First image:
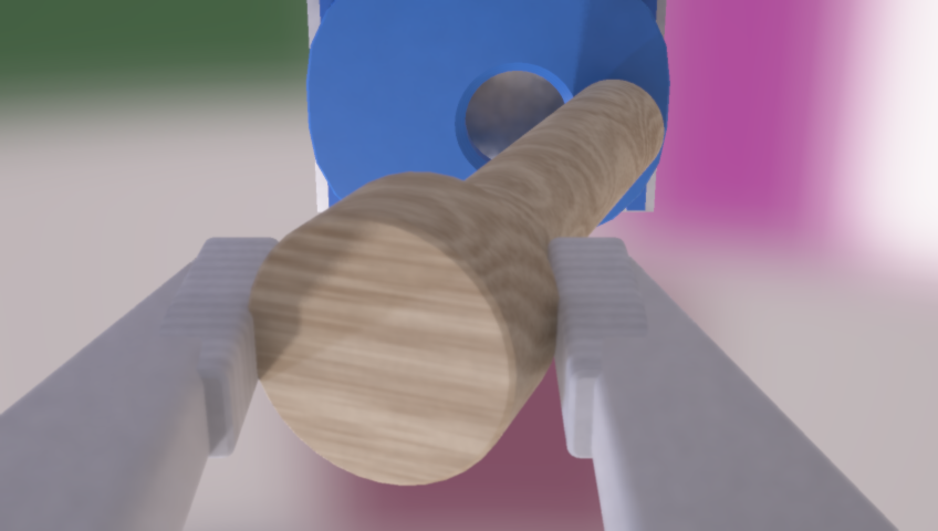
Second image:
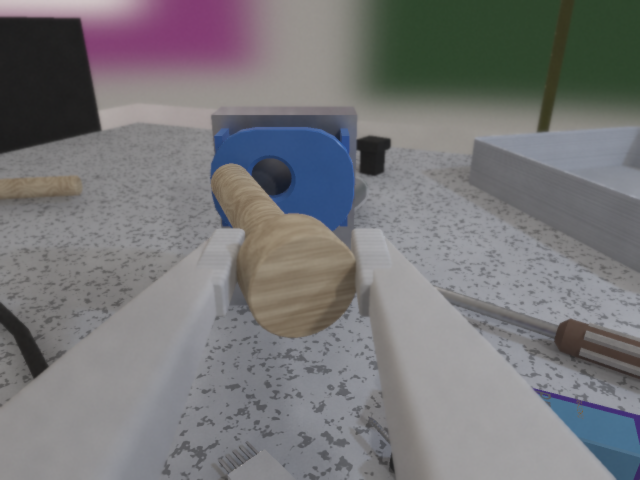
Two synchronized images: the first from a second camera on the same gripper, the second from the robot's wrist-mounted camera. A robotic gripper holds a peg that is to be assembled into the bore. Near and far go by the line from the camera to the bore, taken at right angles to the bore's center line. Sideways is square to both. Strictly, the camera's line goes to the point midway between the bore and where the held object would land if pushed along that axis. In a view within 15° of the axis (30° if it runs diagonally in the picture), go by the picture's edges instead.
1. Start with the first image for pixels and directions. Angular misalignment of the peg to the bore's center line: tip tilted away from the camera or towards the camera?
away
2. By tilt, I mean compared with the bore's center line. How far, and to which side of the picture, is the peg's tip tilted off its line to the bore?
20° to the right
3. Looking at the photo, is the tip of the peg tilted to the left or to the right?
To the right.
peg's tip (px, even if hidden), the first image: [617, 126]
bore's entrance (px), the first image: [516, 124]
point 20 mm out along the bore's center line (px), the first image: [522, 160]
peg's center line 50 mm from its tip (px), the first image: [508, 229]
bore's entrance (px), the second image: [270, 179]
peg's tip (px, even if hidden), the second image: [230, 182]
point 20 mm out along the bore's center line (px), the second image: [265, 196]
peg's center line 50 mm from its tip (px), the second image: [264, 230]
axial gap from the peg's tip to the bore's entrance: 2.4 mm
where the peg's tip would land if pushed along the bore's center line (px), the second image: [231, 180]
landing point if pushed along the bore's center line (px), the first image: [615, 122]
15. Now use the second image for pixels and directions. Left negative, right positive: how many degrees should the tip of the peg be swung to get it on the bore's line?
19°
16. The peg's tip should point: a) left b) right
b
